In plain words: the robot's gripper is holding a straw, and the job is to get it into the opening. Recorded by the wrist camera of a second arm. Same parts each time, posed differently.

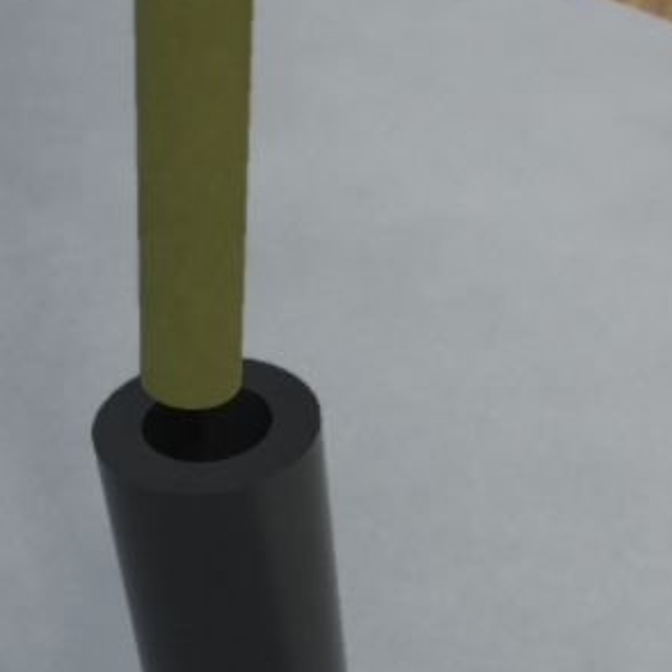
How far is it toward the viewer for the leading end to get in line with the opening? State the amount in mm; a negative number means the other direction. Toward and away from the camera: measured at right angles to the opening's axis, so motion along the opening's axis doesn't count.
-8

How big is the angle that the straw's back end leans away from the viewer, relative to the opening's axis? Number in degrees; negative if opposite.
-3
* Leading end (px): [191, 377]
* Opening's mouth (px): [207, 422]
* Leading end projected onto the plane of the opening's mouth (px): [210, 499]
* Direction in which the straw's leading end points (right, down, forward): [-0.16, 0.70, 0.70]

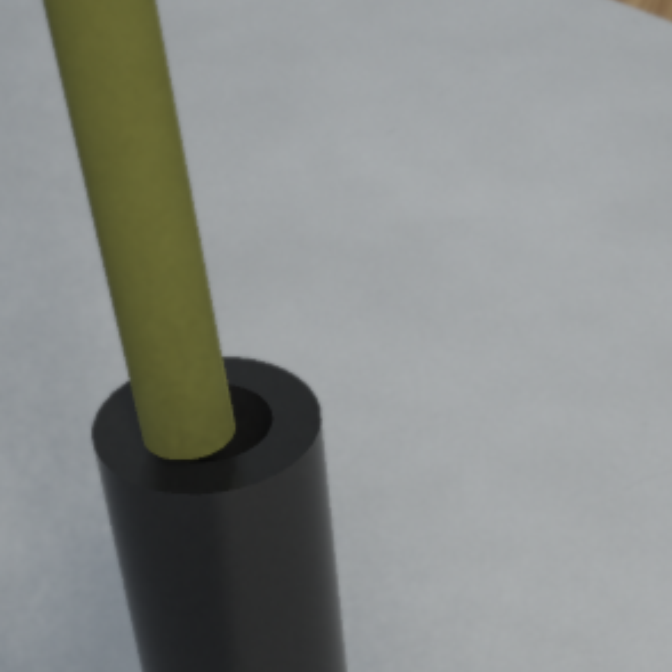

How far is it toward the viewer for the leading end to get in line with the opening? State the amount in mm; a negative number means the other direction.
-3

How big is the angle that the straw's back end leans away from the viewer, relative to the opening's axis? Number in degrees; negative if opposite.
2
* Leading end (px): [189, 432]
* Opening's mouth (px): [207, 422]
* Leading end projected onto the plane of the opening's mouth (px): [192, 451]
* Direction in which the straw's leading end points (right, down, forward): [0.02, 0.73, 0.68]

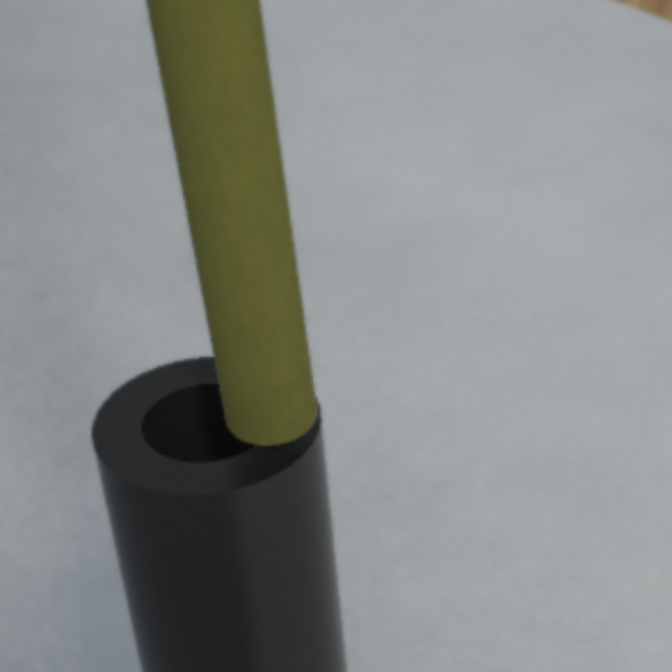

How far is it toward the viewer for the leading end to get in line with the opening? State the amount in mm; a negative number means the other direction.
-3

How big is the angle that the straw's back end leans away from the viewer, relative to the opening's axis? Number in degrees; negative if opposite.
-4
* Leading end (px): [271, 414]
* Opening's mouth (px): [207, 422]
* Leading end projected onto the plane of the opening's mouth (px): [275, 442]
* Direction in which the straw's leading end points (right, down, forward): [0.00, 0.66, 0.75]

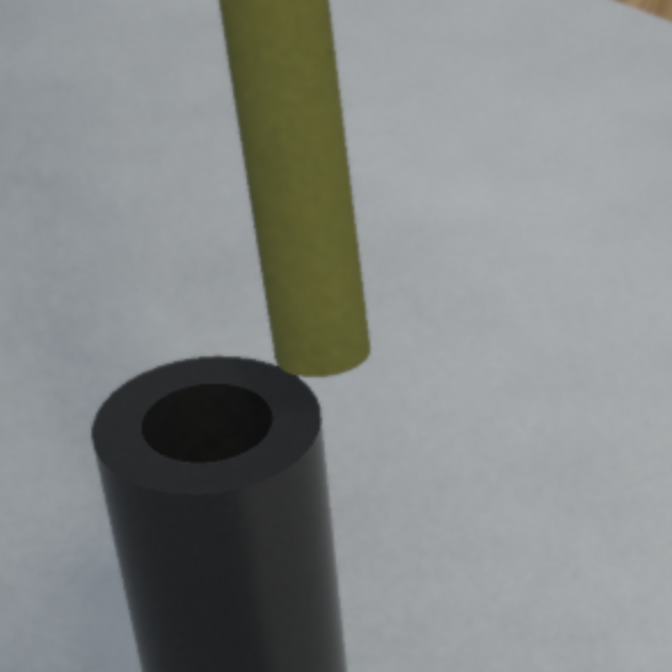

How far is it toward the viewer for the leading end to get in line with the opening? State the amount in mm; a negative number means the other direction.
-6

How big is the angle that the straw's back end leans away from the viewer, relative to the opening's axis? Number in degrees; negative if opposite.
5
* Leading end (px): [322, 352]
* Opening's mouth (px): [207, 422]
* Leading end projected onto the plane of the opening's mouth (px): [333, 459]
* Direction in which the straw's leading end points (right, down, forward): [0.03, 0.77, 0.63]
